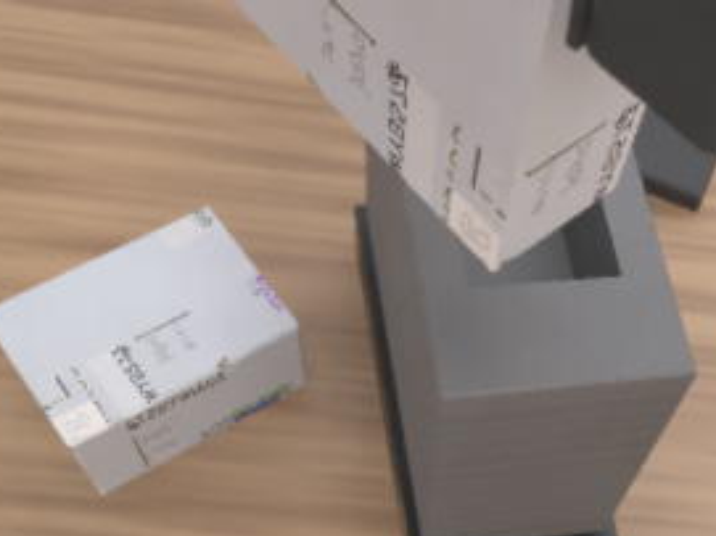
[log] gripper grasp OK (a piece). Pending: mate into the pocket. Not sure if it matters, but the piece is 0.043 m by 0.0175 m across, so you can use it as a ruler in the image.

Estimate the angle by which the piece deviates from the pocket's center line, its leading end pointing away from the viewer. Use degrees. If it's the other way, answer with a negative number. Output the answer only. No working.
3
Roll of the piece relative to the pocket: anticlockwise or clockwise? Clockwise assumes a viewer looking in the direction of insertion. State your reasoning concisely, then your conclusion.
Across its leading end, its midline runs from [359, 130] to [476, 59]
Matched to the pocket, that would run from [342, 96] to [494, 91]
So it's rolled about 32° anticlockwise
=> Anticlockwise
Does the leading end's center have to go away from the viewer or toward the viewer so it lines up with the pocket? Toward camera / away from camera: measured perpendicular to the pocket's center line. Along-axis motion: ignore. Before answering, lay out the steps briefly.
Leading end at [419, 94], pocket at [512, 139]
Gap along the axis ≈ 16.0 mm
Pushed straight in, it lands at [414, 210]
Its miss has a component of 84.4 px toward the viewer
Scale that way ≈ 6.13 px/mm
Offset = 84.4 / 6.13 = 13.8 mm
=> Away
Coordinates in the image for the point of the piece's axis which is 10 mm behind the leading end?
[425, 3]
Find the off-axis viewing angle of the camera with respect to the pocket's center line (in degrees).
49
